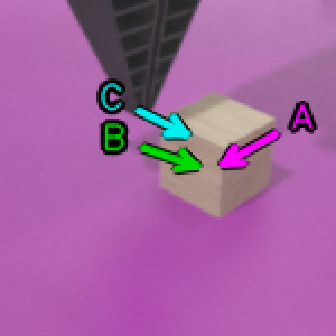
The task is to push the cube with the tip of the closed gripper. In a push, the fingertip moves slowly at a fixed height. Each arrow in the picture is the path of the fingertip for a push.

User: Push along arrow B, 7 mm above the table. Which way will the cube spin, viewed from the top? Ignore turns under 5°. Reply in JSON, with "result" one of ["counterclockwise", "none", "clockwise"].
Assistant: {"result": "none"}

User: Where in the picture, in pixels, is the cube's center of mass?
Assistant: (216, 153)

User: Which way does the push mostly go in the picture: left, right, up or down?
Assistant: right

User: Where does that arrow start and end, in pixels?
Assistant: From (143, 147) to (196, 166)
